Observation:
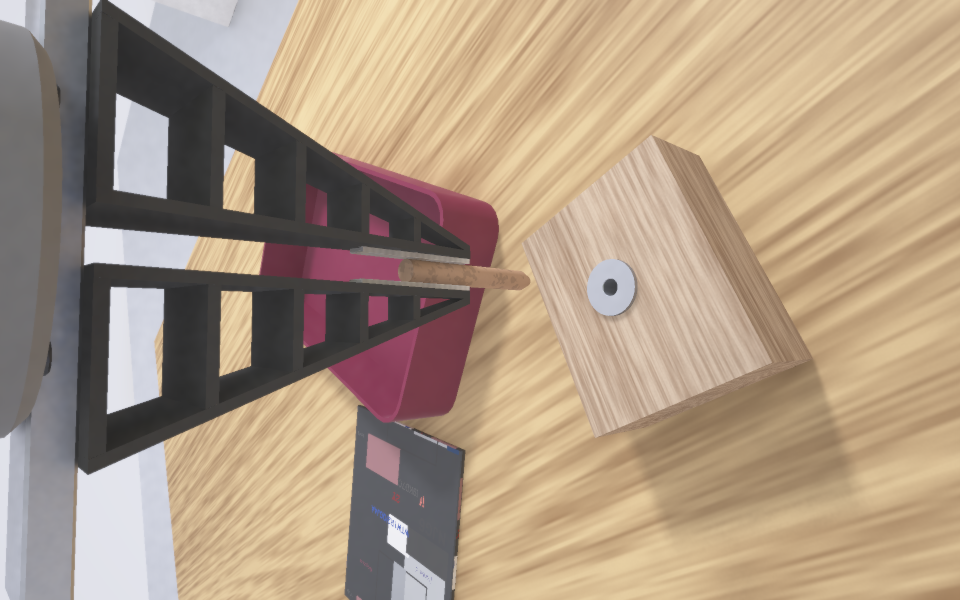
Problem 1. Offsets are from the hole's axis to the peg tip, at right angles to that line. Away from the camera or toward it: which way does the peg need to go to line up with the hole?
away

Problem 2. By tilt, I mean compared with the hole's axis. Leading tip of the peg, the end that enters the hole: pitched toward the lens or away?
Away

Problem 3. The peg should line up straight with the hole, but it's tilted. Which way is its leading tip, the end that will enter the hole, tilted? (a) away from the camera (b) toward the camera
a

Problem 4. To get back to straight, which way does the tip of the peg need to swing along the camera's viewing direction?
Toward the camera
